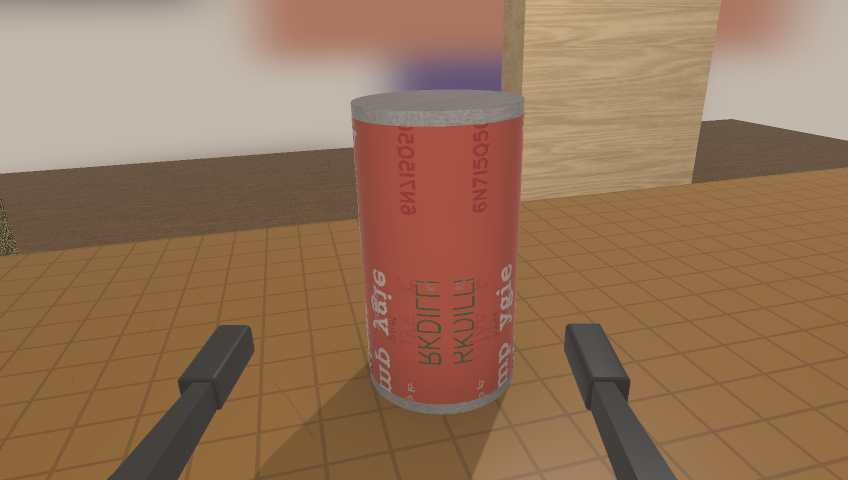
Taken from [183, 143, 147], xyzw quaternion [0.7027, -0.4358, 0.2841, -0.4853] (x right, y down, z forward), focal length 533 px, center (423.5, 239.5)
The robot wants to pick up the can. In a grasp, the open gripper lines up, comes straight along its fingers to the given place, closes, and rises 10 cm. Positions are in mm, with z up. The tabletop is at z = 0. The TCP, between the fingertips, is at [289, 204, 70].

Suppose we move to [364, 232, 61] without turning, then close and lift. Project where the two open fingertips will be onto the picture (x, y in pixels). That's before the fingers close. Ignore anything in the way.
[337, 253] and [538, 251]

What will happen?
It's held firmly, and lifts cleanly.

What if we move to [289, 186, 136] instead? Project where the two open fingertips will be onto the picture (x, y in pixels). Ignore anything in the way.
[275, 90] and [678, 81]

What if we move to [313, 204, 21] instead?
[324, 429] and [570, 430]
